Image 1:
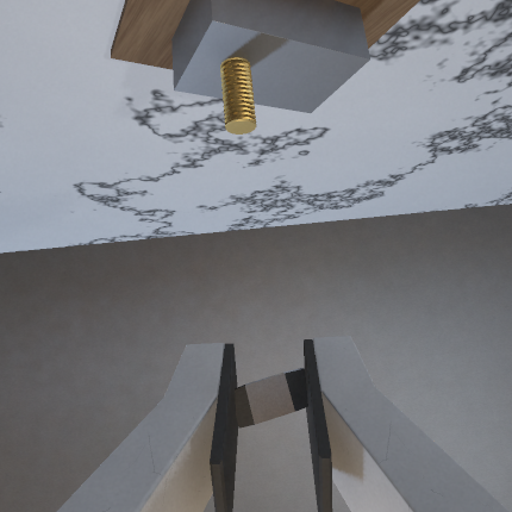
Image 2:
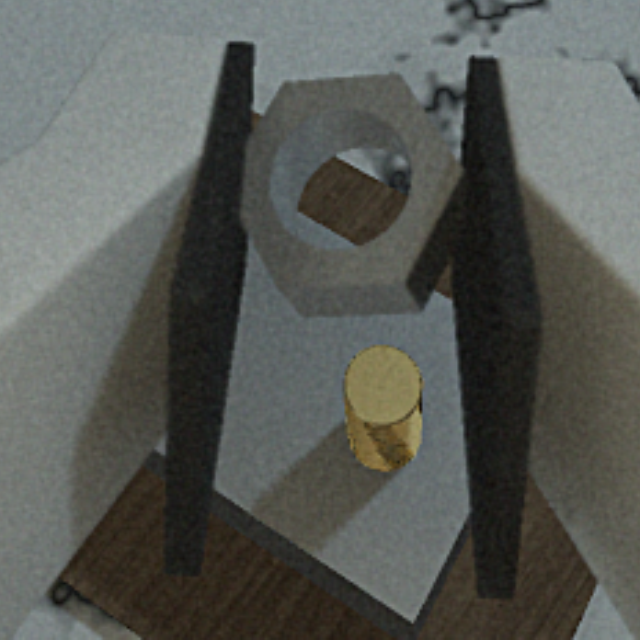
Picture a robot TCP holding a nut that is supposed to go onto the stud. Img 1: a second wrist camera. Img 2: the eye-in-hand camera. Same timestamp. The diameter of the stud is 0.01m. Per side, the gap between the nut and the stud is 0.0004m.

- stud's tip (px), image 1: (241, 127)
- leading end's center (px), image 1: (267, 378)
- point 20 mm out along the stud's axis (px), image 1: (246, 188)
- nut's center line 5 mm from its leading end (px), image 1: (272, 400)
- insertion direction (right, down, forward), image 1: [-0.11, -0.94, 0.33]
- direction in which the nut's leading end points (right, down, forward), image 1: [-0.28, -0.88, 0.39]
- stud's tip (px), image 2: (382, 384)
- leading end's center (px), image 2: (362, 213)
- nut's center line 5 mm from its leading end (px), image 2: (349, 192)
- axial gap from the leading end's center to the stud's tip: 71.6 mm
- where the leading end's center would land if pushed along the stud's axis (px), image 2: (372, 448)
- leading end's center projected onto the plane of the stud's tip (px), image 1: (242, 115)
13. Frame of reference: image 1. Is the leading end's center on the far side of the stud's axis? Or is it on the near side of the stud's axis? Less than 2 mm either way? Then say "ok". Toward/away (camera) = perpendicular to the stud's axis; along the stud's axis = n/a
near side
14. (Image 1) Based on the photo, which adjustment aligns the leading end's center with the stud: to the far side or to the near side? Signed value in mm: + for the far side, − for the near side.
7.5
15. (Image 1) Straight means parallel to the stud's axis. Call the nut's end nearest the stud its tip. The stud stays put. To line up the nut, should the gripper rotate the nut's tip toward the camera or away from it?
Rotate the tip 5° toward the camera.
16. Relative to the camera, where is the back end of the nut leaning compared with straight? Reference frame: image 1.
Toward the camera
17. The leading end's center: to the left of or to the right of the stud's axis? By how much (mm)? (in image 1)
right, 0.7 mm
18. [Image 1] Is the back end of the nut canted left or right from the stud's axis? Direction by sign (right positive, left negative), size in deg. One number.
10
